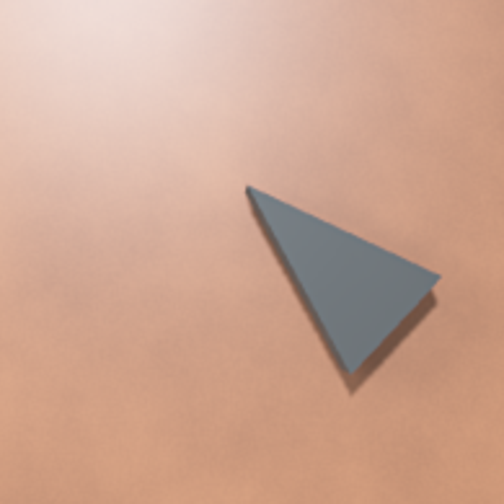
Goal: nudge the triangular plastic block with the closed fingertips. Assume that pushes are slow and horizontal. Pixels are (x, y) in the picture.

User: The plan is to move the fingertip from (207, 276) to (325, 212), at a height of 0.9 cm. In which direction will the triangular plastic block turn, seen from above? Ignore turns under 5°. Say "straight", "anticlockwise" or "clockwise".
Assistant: clockwise
